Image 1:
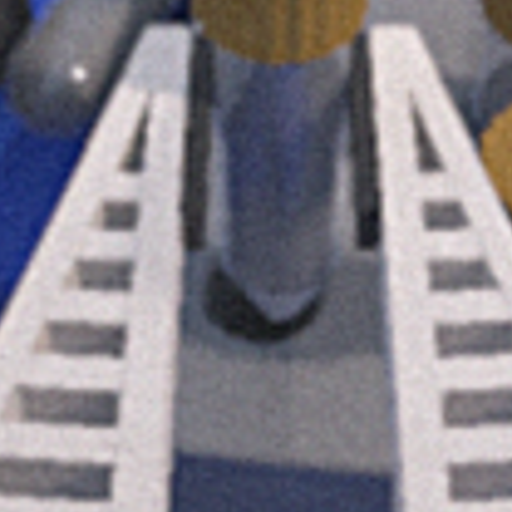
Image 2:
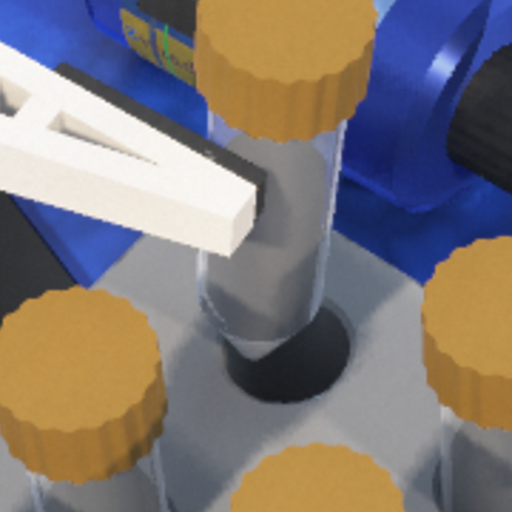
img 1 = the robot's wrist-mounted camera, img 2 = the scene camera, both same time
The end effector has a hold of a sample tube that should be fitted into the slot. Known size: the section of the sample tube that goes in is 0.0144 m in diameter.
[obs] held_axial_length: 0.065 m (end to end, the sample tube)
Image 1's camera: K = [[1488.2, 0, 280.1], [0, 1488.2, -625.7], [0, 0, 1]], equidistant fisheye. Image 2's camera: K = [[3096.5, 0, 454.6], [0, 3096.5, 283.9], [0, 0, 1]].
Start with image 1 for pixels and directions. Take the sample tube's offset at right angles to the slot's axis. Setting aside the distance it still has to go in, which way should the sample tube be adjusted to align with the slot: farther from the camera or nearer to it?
Farther

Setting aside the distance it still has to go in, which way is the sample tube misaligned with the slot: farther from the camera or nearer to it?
Nearer

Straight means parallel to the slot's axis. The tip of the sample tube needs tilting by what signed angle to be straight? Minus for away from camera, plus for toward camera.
-7°

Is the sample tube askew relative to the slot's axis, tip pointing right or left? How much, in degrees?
right, 1°

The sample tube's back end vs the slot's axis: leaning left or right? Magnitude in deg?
left, 1°
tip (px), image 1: (280, 309)
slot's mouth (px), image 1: (263, 290)
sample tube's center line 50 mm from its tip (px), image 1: (280, 37)
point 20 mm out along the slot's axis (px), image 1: (265, 210)
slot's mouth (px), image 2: (285, 345)
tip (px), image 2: (253, 346)
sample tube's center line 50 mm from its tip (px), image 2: (278, 97)
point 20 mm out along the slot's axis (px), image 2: (276, 246)
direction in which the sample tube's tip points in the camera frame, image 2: [-0.11, 0.53, 0.84]
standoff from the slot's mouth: 0 mm
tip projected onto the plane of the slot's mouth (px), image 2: (253, 348)
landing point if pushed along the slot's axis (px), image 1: (280, 311)
